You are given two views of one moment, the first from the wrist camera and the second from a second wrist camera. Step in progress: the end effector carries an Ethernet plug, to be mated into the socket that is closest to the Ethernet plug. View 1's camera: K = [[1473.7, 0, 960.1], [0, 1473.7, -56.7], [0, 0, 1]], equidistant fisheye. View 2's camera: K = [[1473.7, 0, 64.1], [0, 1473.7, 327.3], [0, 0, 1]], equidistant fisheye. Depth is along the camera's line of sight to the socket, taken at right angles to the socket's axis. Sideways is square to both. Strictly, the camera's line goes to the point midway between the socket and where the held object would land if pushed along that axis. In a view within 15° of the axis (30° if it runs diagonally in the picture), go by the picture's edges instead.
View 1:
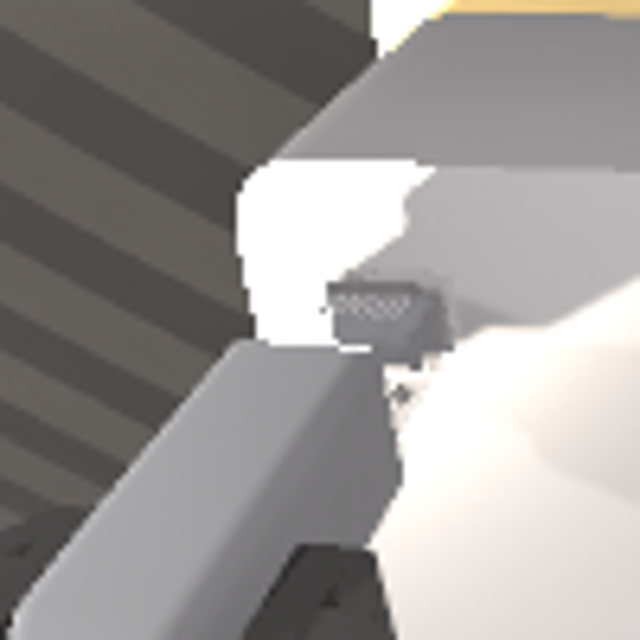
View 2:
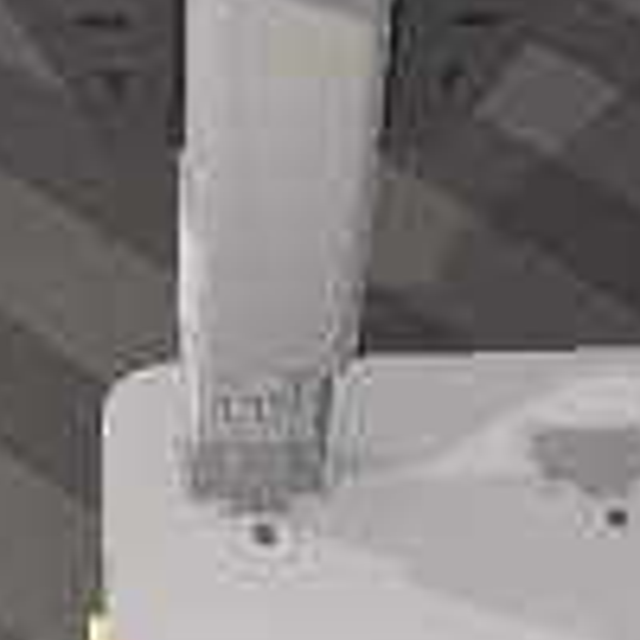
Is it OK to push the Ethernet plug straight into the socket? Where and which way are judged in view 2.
Yes. It's lined up and straight, so push it straight in.
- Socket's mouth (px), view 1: (387, 314)
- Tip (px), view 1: (379, 326)
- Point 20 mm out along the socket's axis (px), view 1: (304, 433)
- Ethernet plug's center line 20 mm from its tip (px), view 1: (294, 448)
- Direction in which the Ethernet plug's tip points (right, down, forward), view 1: [0.00, -0.26, 0.97]
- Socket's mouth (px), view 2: (254, 467)
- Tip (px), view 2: (256, 451)
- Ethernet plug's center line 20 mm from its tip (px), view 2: (267, 279)
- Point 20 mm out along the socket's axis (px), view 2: (266, 299)
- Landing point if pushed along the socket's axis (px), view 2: (254, 468)
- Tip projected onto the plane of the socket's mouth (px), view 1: (387, 315)
